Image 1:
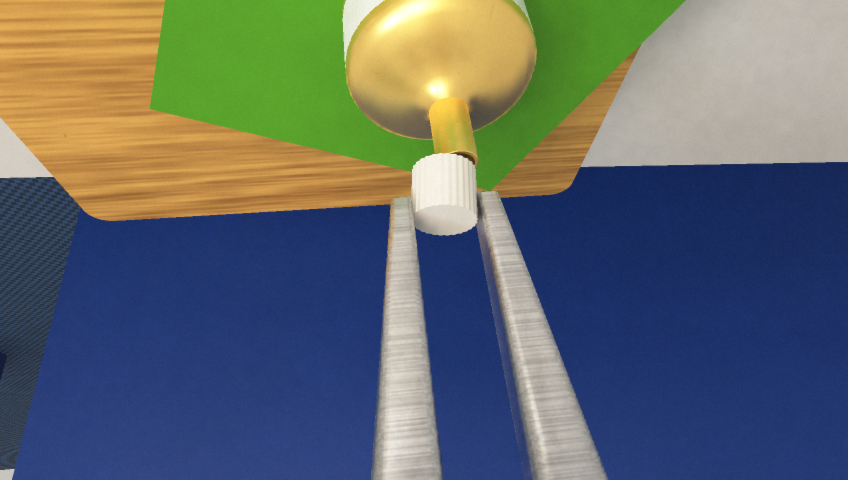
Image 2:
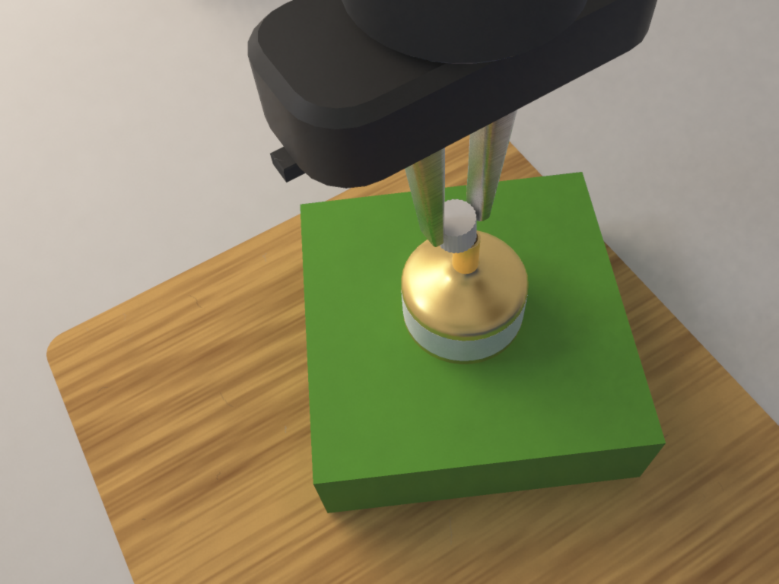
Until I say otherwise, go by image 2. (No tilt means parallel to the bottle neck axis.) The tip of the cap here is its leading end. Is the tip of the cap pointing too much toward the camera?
No
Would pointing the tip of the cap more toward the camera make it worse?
No
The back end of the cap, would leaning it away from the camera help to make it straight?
Yes
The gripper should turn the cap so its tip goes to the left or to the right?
So the tip goes to the left.
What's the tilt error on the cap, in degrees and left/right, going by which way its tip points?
3° right
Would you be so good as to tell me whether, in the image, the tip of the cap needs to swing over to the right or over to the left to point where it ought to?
It needs to swing 3° over to the left.
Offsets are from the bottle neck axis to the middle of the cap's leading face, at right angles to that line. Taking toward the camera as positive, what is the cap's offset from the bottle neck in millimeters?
1 mm
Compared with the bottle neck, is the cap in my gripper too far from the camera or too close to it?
It's too close to the camera.
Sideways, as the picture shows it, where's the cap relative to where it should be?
Too far left
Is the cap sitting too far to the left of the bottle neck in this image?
Yes
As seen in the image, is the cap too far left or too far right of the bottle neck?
Too far left
